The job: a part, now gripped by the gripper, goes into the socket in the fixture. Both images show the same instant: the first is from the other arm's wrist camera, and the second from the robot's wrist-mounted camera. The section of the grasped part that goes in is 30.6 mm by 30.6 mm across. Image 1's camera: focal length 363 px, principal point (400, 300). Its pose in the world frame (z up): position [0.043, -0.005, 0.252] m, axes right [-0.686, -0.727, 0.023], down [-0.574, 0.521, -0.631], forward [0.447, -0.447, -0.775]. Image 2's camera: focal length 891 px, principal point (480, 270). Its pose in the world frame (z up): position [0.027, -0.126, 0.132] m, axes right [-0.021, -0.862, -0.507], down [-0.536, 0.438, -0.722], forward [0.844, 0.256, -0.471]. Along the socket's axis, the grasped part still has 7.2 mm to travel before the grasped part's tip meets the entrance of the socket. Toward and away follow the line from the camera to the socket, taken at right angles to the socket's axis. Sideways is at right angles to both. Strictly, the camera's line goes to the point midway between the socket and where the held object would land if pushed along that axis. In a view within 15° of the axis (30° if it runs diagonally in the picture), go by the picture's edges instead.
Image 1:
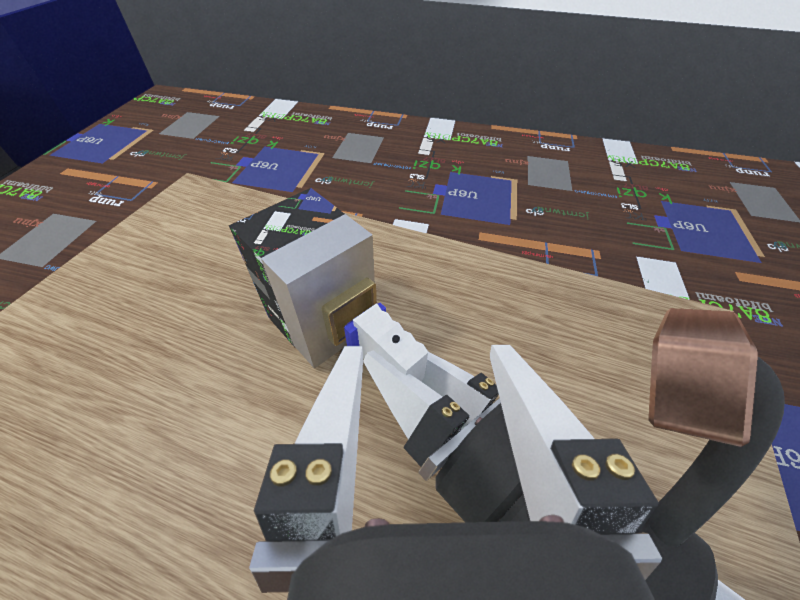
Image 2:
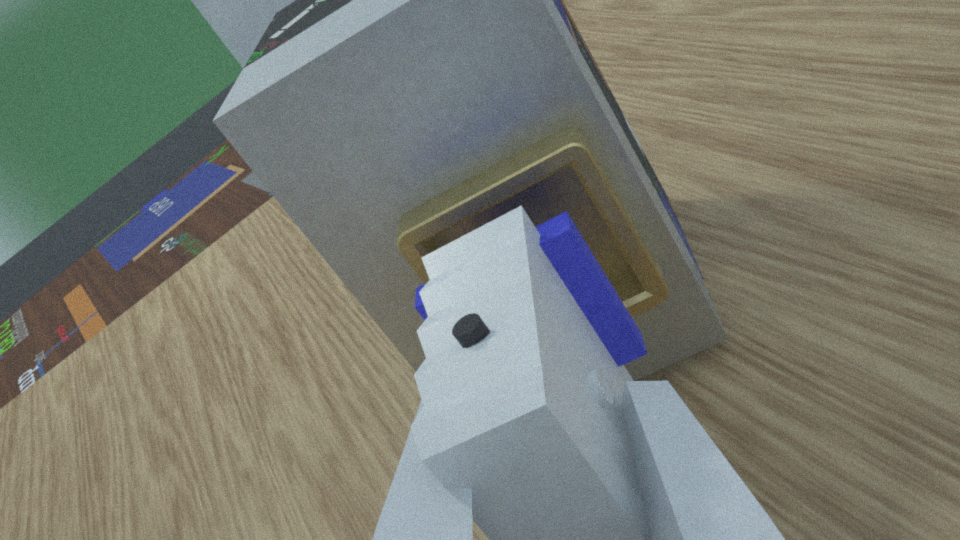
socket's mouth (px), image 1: (355, 315)
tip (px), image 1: (359, 323)
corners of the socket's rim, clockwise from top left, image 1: (334, 314), (371, 289), (373, 316), (339, 341)
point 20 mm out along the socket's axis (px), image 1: (373, 333)
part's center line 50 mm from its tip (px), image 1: (409, 371)
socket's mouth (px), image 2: (535, 270)
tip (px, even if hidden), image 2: (529, 296)
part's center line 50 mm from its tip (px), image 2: (553, 496)
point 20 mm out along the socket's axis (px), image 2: (544, 331)
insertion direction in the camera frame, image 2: [-0.02, -0.54, 0.84]
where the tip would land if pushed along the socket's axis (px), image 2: (526, 276)
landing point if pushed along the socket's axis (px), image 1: (352, 317)

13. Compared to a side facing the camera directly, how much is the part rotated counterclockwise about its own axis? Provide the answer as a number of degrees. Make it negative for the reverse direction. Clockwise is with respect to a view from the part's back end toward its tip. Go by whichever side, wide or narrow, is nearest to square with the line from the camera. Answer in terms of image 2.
+23

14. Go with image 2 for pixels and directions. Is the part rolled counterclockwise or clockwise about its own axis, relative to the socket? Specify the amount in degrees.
0 degrees

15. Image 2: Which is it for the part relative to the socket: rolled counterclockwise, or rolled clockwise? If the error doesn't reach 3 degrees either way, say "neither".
neither

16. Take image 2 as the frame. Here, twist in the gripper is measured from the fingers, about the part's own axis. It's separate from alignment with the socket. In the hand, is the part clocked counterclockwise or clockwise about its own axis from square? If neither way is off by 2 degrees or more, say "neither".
counterclockwise

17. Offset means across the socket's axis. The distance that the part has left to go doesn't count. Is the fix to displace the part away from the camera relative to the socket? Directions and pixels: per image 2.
No

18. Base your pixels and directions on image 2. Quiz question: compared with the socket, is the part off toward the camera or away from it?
Away from it
